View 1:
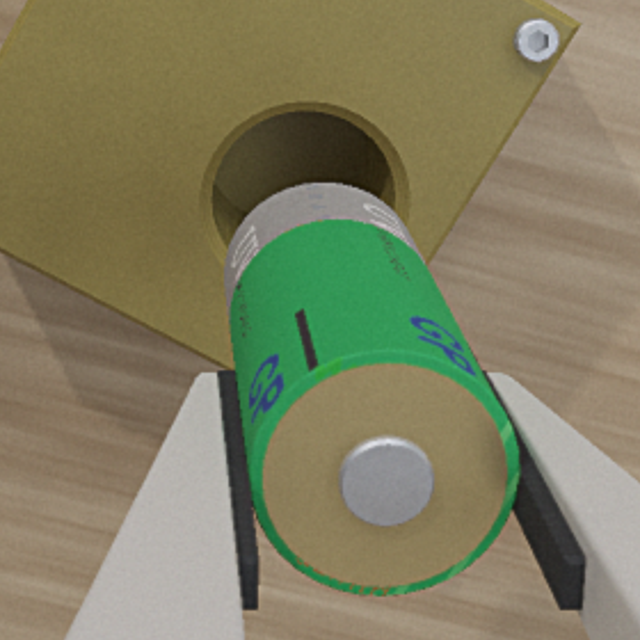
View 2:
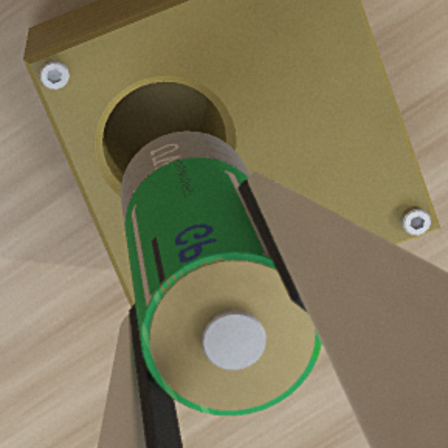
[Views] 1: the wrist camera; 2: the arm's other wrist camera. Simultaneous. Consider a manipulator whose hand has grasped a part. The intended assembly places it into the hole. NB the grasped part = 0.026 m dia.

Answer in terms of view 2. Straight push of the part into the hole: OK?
Yes. It's lined up and straight, so slide it straight in.
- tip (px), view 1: (320, 274)
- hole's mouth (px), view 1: (304, 203)
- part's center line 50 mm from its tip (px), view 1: (384, 477)
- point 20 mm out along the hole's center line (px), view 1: (320, 250)
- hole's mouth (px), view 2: (165, 144)
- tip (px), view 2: (185, 192)
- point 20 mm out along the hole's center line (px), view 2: (175, 178)
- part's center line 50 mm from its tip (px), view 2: (232, 336)
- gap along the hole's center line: 29.1 mm
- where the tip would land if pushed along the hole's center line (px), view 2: (168, 141)
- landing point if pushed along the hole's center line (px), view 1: (298, 202)
